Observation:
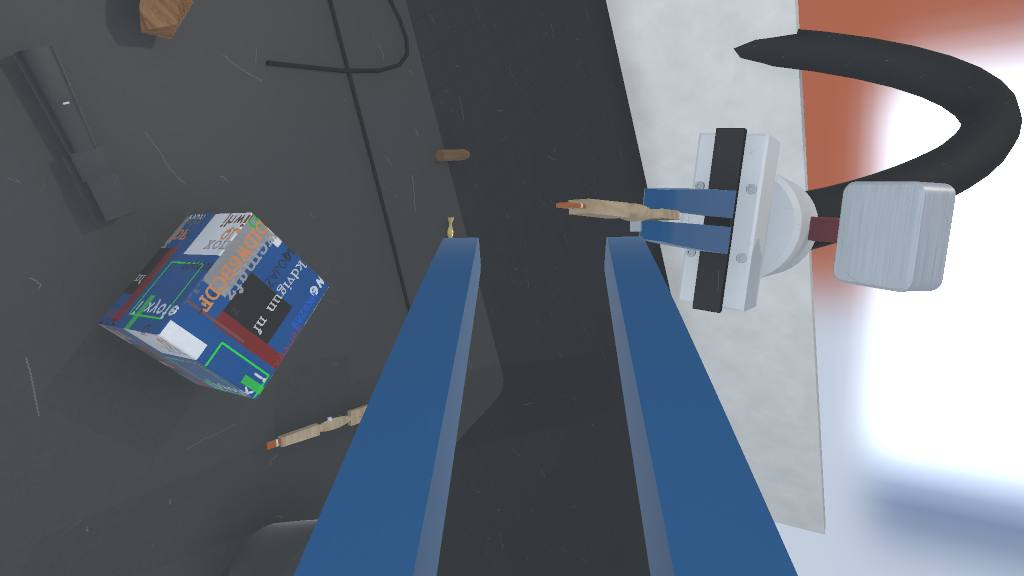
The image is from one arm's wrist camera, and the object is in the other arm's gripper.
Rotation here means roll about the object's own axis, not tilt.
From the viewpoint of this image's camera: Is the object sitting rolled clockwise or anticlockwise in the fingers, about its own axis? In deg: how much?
anticlockwise, 8°
